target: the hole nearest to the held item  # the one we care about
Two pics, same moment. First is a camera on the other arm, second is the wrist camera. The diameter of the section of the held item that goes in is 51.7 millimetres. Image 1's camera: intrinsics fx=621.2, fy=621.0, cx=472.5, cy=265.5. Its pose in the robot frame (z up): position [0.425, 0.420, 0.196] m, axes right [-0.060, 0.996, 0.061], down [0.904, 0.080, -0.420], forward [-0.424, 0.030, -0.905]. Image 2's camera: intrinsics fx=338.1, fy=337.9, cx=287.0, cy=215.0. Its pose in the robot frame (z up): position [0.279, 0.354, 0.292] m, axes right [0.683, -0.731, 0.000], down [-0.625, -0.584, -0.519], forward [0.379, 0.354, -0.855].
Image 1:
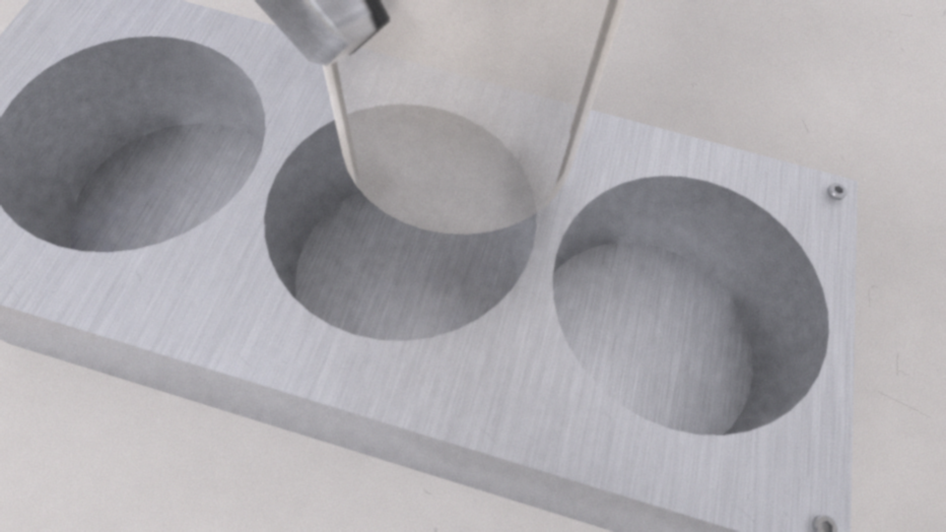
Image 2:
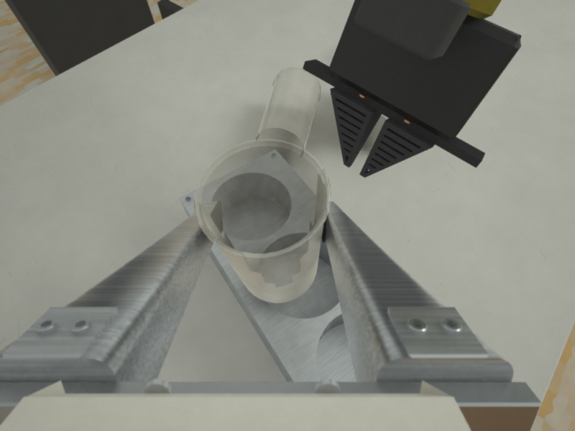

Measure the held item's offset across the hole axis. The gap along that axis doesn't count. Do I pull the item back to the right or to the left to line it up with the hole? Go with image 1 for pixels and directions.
left

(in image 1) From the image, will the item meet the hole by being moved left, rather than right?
Yes

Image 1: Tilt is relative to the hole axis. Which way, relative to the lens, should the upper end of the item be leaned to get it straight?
Toward the lens

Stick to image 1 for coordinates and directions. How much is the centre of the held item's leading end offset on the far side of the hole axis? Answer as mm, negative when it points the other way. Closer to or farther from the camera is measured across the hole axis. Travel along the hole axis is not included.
10.2

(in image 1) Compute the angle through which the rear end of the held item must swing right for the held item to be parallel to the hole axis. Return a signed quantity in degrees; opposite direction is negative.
0
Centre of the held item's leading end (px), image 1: [459, 136]
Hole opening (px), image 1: [402, 211]
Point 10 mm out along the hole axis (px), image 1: [400, 189]
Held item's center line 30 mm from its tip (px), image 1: [464, 24]
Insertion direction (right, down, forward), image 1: [-0.06, 0.42, 0.91]
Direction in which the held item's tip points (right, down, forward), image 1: [-0.05, 0.50, 0.86]
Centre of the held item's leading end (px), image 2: [278, 263]
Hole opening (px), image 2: [302, 272]
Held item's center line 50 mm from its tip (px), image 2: [271, 233]
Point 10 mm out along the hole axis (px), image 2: [302, 267]
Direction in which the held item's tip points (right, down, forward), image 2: [0.05, 0.45, 0.89]
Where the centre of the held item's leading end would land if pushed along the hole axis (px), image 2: [278, 272]
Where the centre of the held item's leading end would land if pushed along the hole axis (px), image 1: [456, 175]
